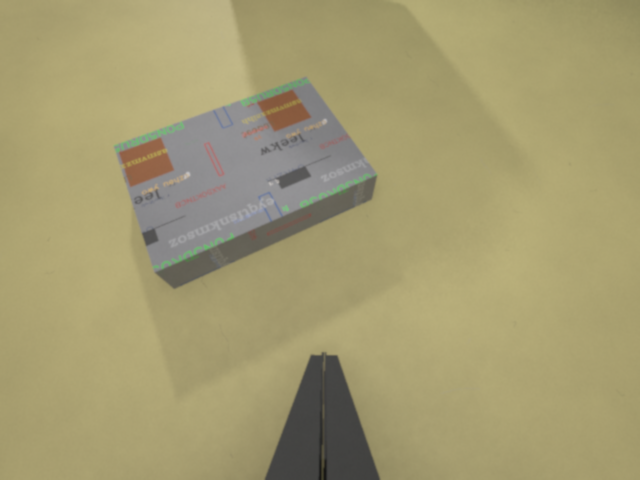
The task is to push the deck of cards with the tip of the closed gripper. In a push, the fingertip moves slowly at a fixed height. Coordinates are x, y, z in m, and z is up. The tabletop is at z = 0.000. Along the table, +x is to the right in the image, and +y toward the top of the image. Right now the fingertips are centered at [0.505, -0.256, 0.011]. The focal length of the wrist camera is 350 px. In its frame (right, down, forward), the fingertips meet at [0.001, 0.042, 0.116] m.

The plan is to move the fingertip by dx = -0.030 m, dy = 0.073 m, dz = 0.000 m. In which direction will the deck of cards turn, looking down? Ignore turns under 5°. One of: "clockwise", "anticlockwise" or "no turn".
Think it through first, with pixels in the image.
The push goes from [323, 367] to [253, 186].
In the image, it goes mostly up.
The center of mass is at [246, 173].
The push's line passes through the center of mass.
Pushing up, through the center of mass, slides it with almost no turn.
Answer: no turn

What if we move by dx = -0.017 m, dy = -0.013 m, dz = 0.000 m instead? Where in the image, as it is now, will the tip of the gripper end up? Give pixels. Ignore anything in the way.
[268, 410]
